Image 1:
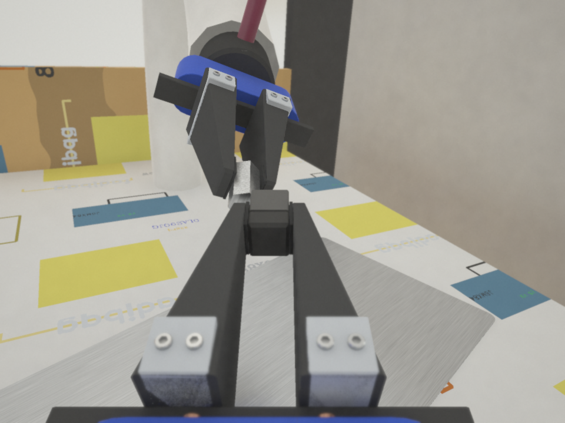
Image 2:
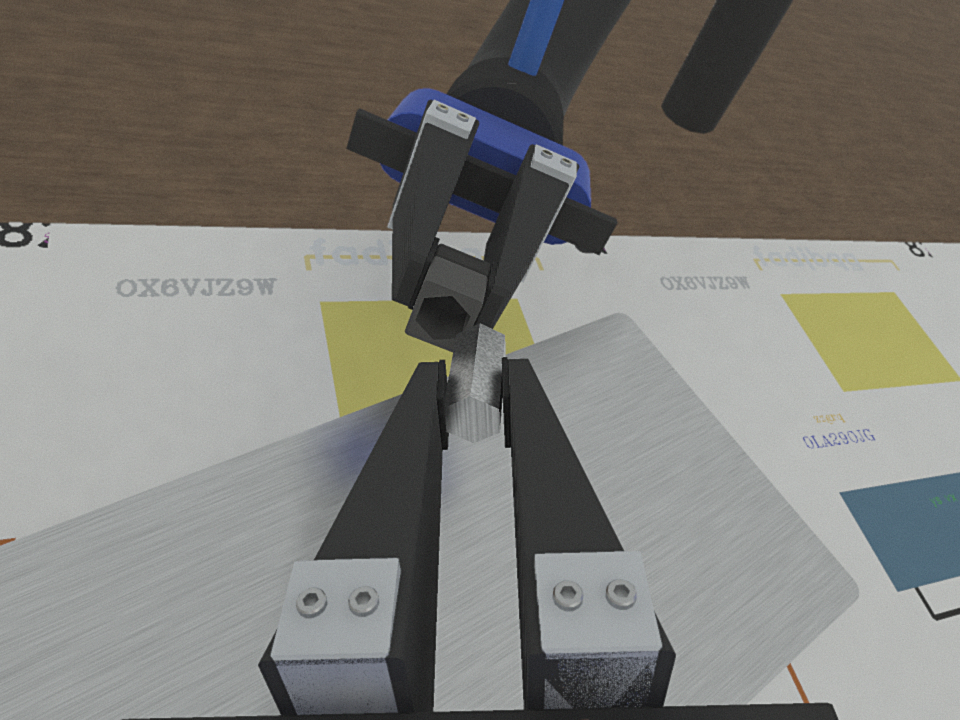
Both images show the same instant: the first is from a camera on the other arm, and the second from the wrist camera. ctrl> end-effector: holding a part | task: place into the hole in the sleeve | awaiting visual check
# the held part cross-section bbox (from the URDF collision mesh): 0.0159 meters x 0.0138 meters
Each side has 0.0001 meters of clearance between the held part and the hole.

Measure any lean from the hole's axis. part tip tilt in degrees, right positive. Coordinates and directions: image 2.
-3
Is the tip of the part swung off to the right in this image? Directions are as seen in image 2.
No.
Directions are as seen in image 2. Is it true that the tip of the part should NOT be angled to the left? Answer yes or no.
yes
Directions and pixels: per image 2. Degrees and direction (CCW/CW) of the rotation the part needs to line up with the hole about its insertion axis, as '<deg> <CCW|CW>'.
24 CW
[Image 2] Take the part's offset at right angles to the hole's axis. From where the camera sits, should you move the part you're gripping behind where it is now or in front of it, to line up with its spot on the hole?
In front
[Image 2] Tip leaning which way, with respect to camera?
Toward the camera.
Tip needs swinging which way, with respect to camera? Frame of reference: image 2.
Away from the camera.
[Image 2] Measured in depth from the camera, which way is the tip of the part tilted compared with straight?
Toward the camera
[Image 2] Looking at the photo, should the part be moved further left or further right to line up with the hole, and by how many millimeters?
Further left, 12.5 mm
